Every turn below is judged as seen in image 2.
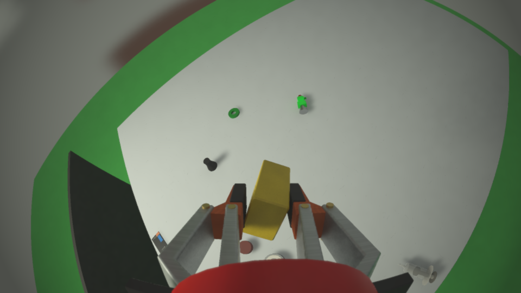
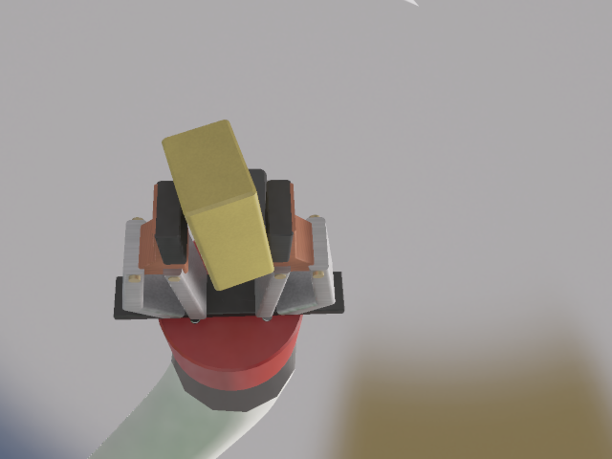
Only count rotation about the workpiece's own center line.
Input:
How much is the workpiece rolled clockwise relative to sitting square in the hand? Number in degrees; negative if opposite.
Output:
-16

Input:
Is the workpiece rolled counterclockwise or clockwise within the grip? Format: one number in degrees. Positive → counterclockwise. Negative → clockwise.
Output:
16
